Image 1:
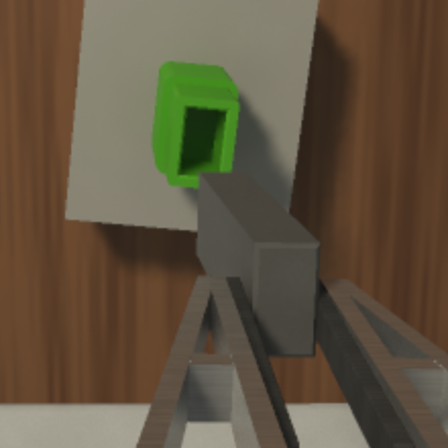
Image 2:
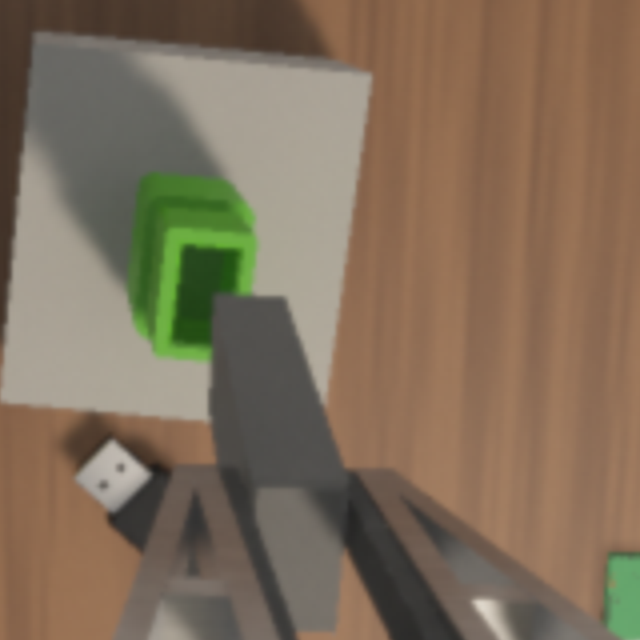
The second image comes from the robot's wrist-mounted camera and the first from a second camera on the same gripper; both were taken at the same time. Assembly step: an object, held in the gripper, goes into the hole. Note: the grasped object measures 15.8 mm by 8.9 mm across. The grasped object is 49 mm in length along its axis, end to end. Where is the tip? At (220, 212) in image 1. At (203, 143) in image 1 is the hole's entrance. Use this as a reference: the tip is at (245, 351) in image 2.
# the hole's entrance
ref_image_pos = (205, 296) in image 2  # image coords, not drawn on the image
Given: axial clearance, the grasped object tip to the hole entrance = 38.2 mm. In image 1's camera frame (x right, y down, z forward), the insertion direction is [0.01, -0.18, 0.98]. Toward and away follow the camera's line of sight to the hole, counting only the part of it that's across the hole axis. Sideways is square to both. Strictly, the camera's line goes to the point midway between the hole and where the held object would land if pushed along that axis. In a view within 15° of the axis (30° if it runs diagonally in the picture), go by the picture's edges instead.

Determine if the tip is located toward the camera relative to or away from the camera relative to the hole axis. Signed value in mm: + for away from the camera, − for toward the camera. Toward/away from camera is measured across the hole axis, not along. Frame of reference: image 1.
3.0

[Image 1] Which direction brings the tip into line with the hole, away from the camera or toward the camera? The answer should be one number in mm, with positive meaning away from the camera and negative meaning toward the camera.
-3.0

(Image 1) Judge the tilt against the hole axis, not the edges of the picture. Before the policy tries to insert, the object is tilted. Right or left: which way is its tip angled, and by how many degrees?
Left, 5 degrees

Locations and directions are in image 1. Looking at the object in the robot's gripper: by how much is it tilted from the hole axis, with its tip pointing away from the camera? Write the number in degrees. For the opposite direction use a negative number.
3

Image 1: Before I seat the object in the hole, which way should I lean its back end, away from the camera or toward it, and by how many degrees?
Away from the camera, by 3 degrees.

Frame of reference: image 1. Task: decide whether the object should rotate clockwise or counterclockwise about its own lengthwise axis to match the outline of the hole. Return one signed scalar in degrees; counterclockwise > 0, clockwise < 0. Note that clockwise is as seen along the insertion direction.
-4

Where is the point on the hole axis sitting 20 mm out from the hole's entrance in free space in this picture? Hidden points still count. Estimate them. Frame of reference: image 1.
(213, 168)

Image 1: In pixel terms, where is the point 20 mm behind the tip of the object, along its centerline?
(242, 241)

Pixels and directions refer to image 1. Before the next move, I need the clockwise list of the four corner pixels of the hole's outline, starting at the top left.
(187, 108), (227, 111), (218, 179), (179, 175)

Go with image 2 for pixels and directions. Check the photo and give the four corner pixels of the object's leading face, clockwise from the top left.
(218, 296), (279, 298), (272, 404), (212, 401)

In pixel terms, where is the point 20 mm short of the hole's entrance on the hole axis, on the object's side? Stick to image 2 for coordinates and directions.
(221, 334)

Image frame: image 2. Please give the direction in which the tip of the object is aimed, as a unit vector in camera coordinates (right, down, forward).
[0.06, -0.27, 0.96]

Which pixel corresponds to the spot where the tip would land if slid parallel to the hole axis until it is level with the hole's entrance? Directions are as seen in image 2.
(209, 275)

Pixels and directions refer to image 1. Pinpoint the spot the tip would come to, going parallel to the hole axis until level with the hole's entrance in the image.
(200, 158)

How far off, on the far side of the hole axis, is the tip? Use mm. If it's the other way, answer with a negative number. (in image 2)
-2.9
